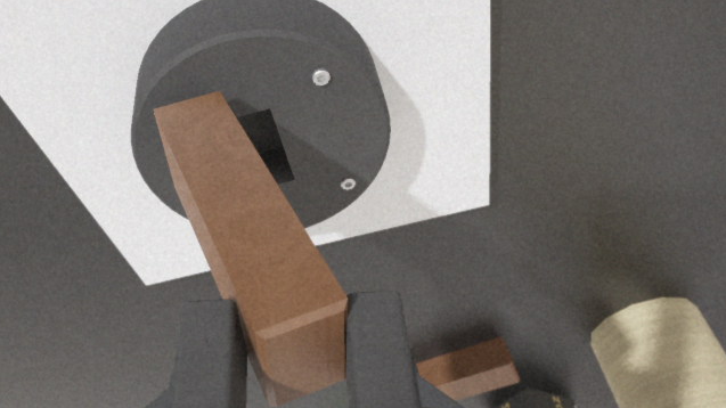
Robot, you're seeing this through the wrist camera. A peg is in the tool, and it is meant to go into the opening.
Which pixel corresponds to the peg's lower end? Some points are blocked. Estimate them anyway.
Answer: [194, 139]

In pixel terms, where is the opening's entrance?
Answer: [250, 154]

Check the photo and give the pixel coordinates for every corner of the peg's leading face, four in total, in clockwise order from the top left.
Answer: [158, 109], [214, 94], [227, 164], [177, 180]

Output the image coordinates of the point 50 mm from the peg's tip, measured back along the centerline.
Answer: [264, 274]

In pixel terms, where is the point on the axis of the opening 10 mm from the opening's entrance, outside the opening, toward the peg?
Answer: [252, 179]

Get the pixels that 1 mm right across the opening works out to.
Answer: 3.7

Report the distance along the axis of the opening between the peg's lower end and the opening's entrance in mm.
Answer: 6.8 mm

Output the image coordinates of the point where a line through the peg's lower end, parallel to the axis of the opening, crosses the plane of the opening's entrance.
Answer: [195, 121]

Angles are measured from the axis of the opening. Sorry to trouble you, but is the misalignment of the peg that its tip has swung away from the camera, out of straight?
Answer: Yes

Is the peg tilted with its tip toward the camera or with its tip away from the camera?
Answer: It's tilted 6° with its tip away from the camera.

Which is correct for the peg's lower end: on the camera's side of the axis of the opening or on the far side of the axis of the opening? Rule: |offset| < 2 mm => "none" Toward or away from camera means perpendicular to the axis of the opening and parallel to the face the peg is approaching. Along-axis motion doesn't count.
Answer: camera's side

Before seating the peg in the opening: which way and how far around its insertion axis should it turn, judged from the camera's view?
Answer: counterclockwise 11°

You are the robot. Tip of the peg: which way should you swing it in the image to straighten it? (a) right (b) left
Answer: a

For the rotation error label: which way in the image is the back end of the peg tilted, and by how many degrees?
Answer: Right, 17°
